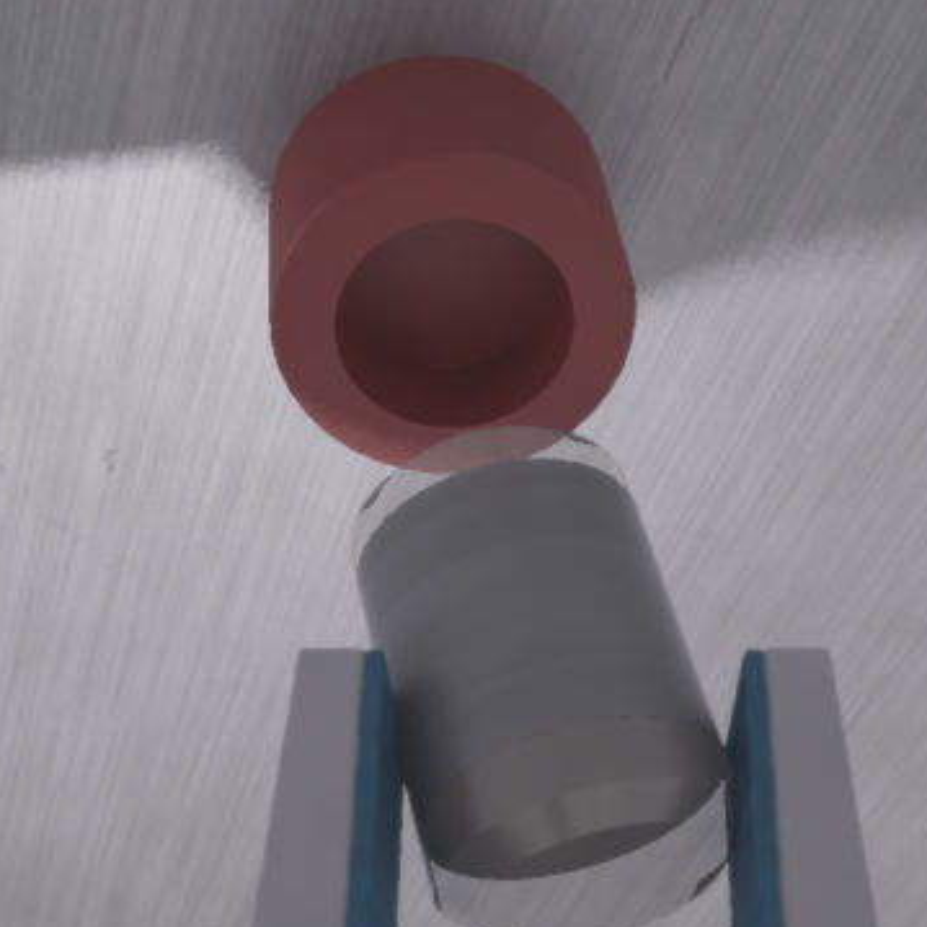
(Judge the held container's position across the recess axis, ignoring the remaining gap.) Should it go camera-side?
No.
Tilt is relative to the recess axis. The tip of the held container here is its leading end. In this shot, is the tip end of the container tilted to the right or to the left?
It's tilted to the left.
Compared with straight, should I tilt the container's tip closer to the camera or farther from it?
Farther from the camera.
